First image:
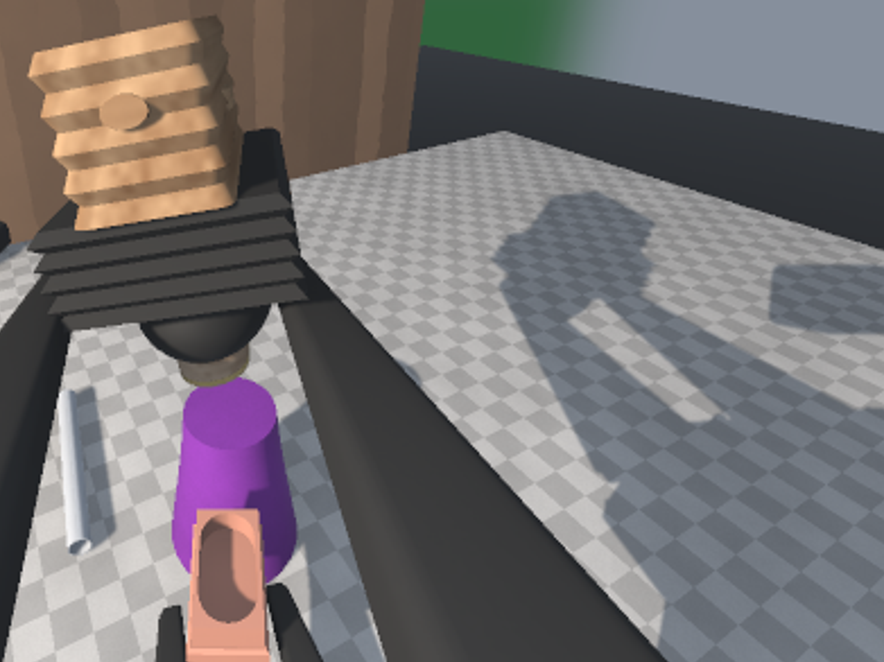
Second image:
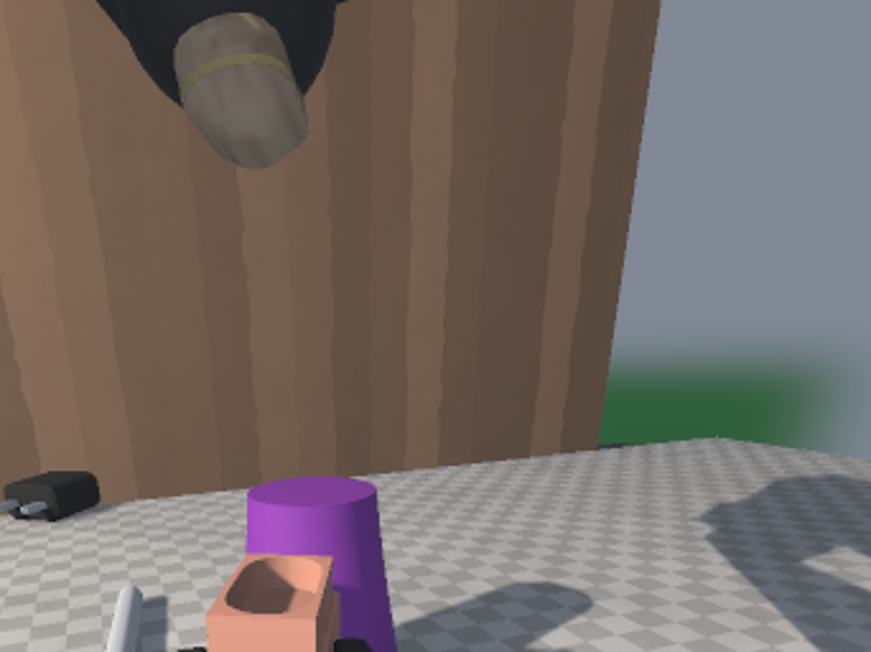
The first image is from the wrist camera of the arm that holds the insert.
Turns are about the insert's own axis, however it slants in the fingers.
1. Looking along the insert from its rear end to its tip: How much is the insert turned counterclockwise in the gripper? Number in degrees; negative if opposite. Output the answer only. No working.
-9

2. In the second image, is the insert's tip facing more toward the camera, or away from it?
Toward
